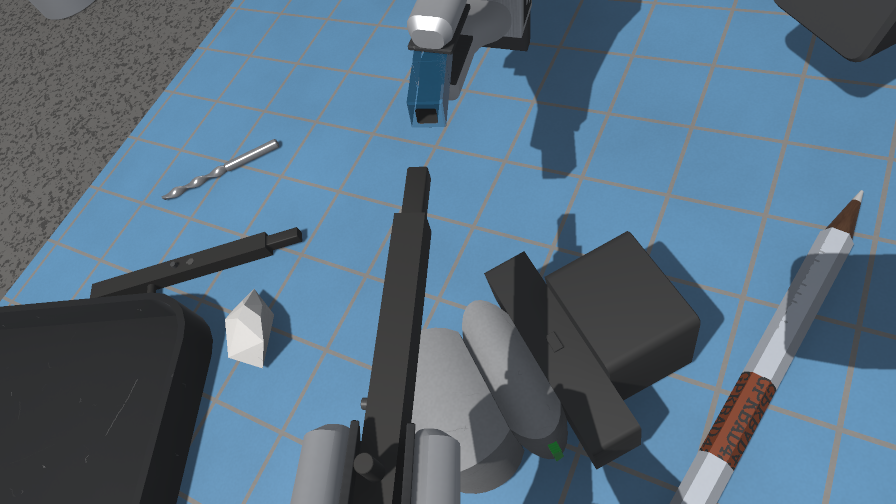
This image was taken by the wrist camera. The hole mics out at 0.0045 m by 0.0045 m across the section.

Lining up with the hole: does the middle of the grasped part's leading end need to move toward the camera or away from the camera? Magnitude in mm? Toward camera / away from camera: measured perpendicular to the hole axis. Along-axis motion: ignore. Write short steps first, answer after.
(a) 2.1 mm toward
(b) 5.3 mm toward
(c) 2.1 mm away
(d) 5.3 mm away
Tip at (419, 173), hole at (426, 116)
Gap along the axis ≈ 17.8 mm
Pushed straight in, it lands at (426, 109)
Its miss has a component of 6.7 px toward the camera
Scale that way ≈ 3.24 px/mm
Offset = 6.7 / 3.24 = 2.1 mm
Answer: c
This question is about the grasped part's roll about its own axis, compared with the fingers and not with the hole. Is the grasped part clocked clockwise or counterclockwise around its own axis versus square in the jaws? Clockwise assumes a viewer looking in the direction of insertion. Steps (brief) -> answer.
Across its tip, its midline runs from (409, 173) to (429, 172)
Square in the fingers, that would run from (408, 172) to (429, 174)
So it's rolled about 13° counterclockwise
Answer: Counterclockwise
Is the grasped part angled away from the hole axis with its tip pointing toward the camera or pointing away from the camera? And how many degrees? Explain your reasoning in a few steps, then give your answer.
If it were straight, the grasped part would be seen about 51° from end-on
It's seen about 53° from end-on
Its back end leans 53 - 51 = 2° away from the camera, so its tip points toward the camera
Answer: Toward, 2°
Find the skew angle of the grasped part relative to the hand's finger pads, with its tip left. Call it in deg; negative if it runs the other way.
-2
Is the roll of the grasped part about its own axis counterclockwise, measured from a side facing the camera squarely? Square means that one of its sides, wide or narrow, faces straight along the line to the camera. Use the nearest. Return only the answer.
Yes
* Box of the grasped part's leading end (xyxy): [406, 166, 431, 179]
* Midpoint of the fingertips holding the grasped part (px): (383, 438)
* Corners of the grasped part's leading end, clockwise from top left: (406, 166), (427, 166), (431, 178), (411, 179)
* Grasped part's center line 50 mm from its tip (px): (388, 417)
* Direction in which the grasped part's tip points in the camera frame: [0.08, -0.86, 0.50]
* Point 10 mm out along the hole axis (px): (422, 150)
